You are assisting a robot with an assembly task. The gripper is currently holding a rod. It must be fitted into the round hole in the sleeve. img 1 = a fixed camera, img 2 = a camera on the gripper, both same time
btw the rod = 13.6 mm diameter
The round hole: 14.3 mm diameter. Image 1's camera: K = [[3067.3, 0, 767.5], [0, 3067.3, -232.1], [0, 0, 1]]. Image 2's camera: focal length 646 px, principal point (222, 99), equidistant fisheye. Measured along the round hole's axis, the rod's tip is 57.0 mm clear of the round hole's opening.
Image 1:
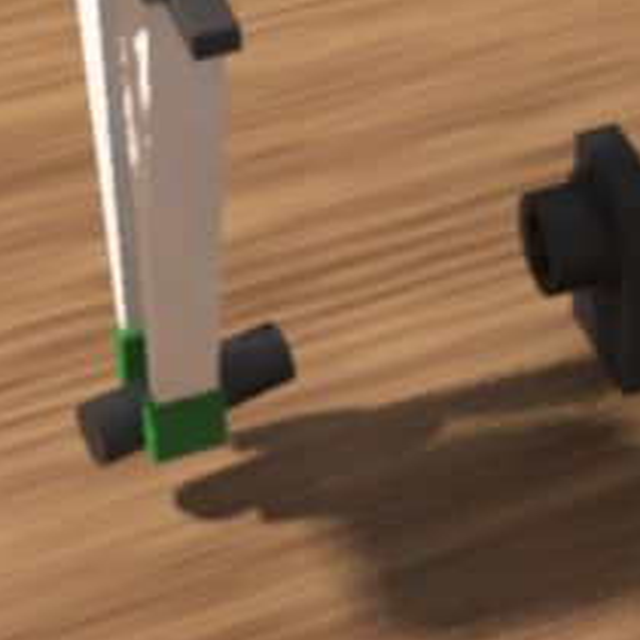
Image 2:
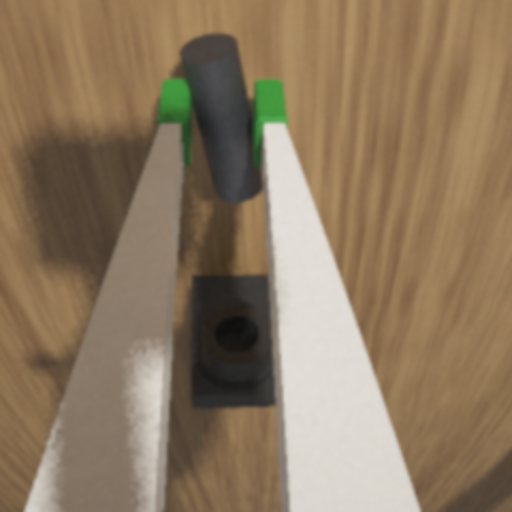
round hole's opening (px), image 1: (537, 245)
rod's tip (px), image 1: (279, 350)
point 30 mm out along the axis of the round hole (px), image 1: (403, 279)
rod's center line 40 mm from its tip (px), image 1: (102, 431)
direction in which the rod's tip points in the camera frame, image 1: [0.81, -0.31, 0.50]
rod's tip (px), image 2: (239, 185)
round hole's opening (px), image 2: (237, 333)
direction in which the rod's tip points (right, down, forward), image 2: [0.18, 0.81, 0.55]
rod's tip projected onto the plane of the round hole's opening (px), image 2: (236, 306)
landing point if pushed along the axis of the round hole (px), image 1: (536, 283)
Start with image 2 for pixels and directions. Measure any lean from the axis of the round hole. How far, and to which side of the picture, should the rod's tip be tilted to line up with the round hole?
11° to the left
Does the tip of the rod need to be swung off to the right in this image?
No.
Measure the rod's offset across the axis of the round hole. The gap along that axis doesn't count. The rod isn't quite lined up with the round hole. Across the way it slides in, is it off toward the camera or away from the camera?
away
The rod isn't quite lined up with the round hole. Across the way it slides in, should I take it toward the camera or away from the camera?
toward
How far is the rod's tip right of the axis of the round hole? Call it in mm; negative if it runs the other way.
-1
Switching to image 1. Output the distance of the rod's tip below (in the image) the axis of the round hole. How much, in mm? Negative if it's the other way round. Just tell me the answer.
8
